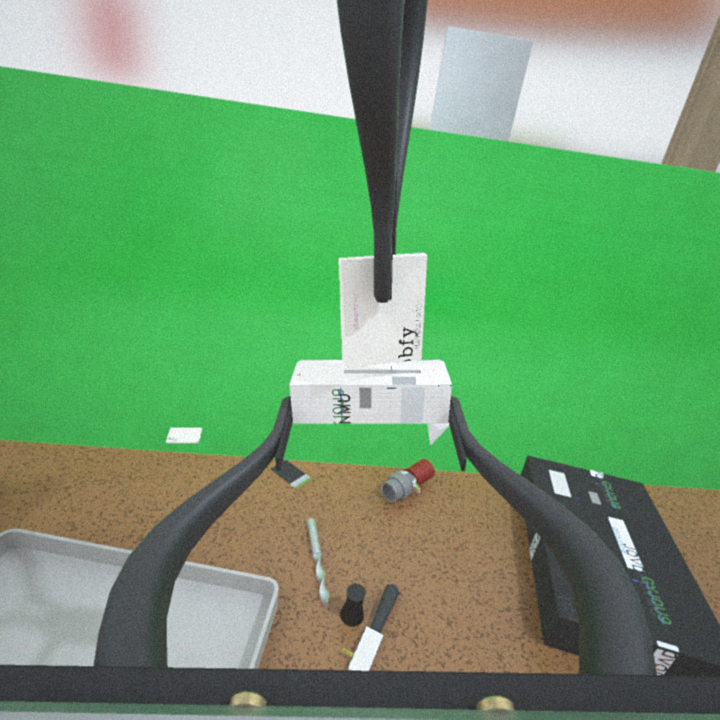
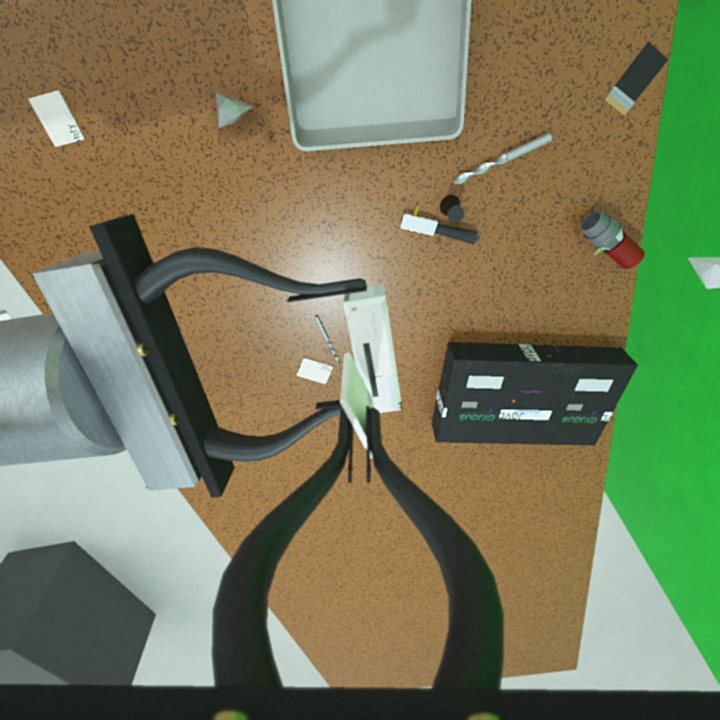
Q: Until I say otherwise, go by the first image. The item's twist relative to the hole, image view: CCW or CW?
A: CCW
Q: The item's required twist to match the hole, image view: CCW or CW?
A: CW
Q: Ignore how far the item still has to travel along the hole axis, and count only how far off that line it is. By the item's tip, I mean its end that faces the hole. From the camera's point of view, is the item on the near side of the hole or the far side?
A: The near side.
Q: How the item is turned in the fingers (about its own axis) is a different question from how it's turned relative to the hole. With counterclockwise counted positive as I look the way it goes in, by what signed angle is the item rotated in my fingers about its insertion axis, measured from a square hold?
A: 24°
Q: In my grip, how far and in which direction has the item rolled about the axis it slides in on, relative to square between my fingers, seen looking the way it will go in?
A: 24° counterclockwise
